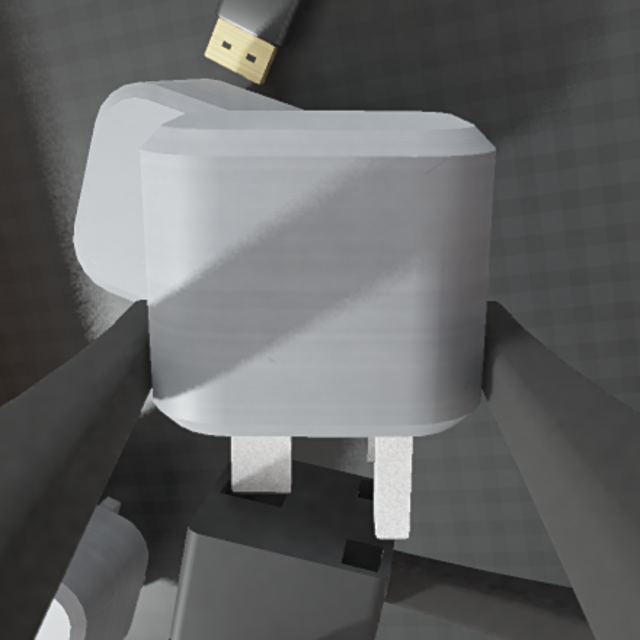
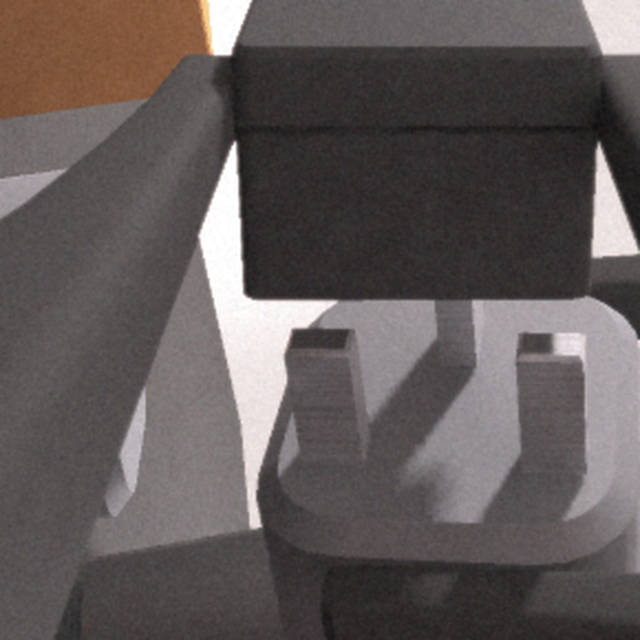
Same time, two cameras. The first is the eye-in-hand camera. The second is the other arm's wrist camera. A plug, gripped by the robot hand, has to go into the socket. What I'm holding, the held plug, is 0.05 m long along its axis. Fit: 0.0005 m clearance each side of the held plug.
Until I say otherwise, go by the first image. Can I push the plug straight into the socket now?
No. Swing the plug's back end 10.3° to the right and 4.0° further from the camera, pivoting on its tip. Twist it 8.1° clockwise, as seen from its back end. Move the plug 1.2 mm to the left and 2.9 mm further from the camera. Then guide it straight in.
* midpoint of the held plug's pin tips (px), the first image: (316,488)
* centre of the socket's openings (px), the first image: (304,505)
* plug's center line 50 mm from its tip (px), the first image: (317,120)
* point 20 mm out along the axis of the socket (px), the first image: (331,373)
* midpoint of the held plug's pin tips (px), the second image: (445,278)
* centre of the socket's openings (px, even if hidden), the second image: (417,235)
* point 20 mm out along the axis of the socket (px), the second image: (417,407)
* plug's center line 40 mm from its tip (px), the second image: (469,555)
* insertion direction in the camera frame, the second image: [0.01, -0.94, -0.35]
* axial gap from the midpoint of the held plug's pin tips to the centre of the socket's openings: 4.1 mm
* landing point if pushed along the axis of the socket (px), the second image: (445,241)
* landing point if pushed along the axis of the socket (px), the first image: (310,515)
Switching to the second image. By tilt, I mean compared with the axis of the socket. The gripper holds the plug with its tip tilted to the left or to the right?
The tip is tilted to the left.
